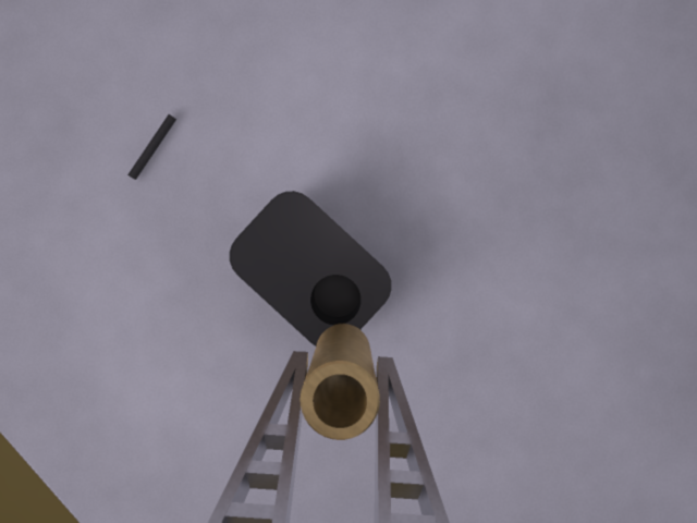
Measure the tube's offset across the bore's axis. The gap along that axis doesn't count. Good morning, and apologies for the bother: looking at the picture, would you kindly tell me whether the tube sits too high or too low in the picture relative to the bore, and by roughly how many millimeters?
Too low, by 10.3 mm
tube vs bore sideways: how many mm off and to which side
3.3 mm, right
